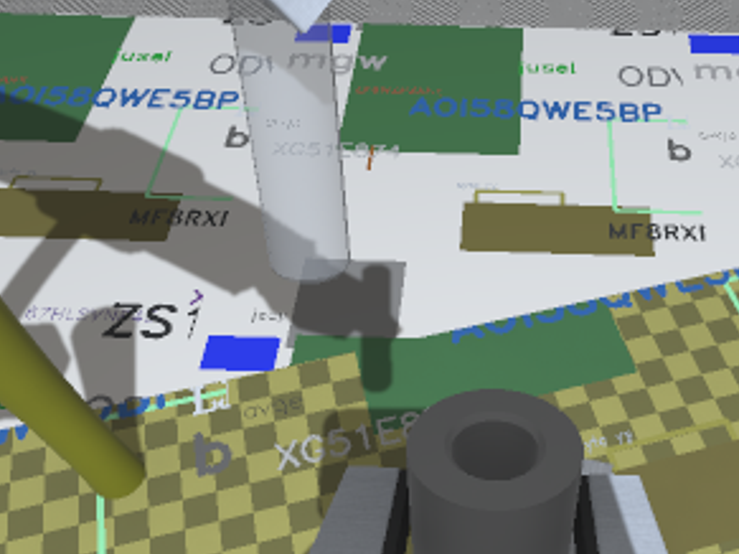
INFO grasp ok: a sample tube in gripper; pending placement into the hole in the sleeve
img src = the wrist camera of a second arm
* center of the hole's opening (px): x=495, y=444
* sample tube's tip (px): x=311, y=266
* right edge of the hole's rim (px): x=538, y=441
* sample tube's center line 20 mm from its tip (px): x=296, y=143
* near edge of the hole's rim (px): x=501, y=475
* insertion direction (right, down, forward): [-0.04, 0.75, 0.66]
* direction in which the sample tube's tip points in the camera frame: [-0.05, 0.77, 0.63]
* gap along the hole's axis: 24.5 mm
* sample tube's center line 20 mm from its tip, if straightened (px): x=293, y=144
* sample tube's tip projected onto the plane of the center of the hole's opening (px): x=328, y=383

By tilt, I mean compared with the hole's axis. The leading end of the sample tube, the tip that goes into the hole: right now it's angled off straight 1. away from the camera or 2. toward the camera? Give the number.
2

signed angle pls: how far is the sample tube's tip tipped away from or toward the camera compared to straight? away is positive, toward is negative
-2°

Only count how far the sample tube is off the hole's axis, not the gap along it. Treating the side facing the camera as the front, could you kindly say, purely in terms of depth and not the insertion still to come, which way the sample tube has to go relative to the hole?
Toward the front
